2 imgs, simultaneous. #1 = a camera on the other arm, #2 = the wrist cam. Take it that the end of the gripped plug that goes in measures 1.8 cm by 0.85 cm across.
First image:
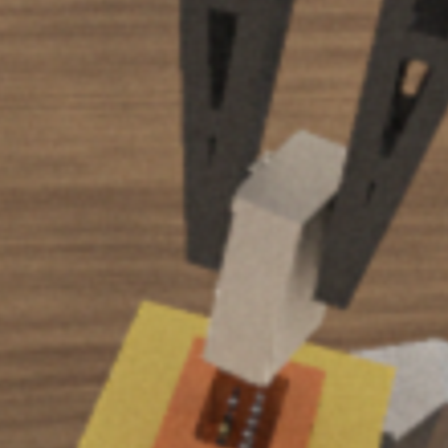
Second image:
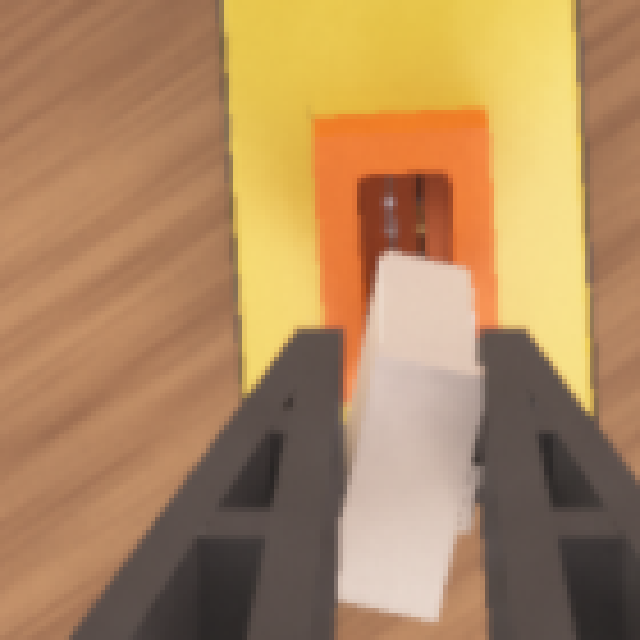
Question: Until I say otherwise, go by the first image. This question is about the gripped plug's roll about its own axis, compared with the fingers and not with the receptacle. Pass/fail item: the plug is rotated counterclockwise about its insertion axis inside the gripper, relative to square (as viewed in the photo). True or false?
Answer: False
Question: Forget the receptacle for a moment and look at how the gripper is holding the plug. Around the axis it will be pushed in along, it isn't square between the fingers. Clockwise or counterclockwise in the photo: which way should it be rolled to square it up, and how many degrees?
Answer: counterclockwise, 12.1 degrees
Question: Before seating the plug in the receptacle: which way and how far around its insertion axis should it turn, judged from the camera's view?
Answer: counterclockwise 14.9°
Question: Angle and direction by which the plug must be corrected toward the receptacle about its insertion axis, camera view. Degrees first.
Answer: 14.9° counterclockwise
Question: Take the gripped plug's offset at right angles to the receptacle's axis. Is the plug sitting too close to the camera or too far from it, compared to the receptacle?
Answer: Too far
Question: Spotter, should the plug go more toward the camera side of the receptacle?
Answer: Yes
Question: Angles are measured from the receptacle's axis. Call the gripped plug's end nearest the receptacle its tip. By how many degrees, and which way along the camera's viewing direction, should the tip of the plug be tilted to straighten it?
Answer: 3.2° toward the camera
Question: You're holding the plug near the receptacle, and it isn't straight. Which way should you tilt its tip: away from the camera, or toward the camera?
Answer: toward
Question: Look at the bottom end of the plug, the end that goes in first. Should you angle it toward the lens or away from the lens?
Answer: toward
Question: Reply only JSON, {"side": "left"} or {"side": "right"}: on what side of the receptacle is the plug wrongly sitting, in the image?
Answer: {"side": "right"}
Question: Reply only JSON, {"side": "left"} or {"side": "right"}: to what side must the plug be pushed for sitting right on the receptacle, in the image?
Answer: {"side": "left"}
